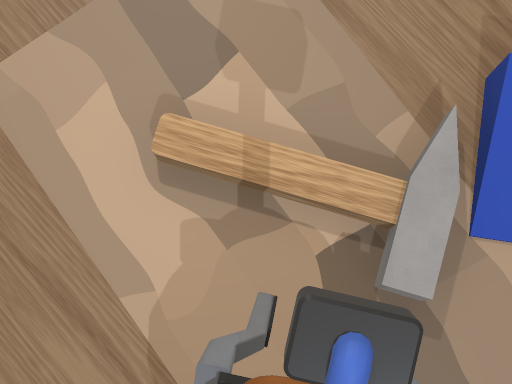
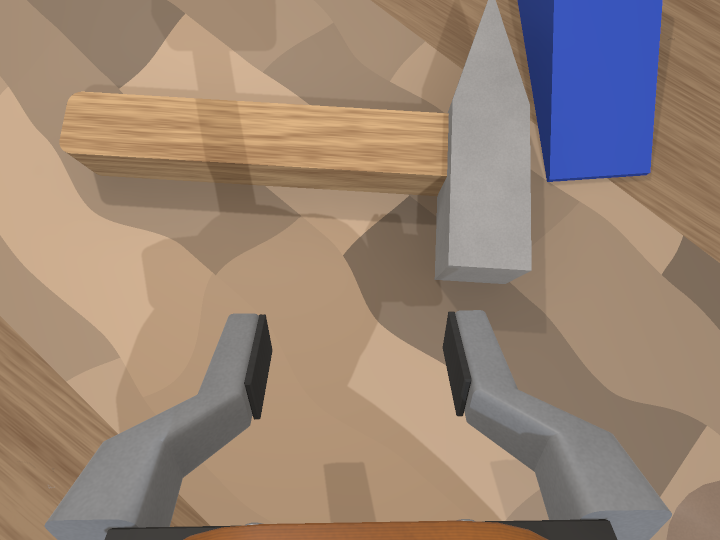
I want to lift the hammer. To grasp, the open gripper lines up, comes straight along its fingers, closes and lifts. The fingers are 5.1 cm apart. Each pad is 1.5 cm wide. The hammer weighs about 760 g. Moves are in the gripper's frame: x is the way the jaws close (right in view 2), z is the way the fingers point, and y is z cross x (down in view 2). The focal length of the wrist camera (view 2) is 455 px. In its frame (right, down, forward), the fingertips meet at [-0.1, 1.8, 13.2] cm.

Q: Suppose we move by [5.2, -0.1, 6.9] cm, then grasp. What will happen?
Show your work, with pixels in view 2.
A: Open fingertips: [420, 204] and [545, 202]
Their height above the table: 1.9 cm
Way in: clear.
The fingers overlap it by 2.7 cm from their tips.
Width at the pads: 3.2 cm
Once gripped, the pads press on it head-on.
Weight: about 760 g
Center of mass: [462, 162]
The pads can hold that.
Answer: It's held firmly, and lifts cleanly.

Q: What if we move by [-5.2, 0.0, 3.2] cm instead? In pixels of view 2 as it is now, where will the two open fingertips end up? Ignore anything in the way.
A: [132, 265] and [281, 263]

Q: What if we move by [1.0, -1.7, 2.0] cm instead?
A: [305, 245] and [474, 243]
